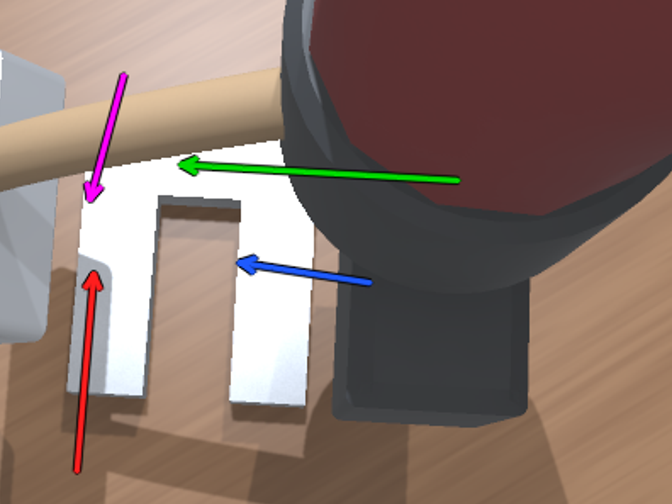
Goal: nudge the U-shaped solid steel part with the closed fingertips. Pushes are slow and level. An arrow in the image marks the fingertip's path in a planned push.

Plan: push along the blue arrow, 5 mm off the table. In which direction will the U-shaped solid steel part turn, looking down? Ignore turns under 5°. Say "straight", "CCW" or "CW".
straight
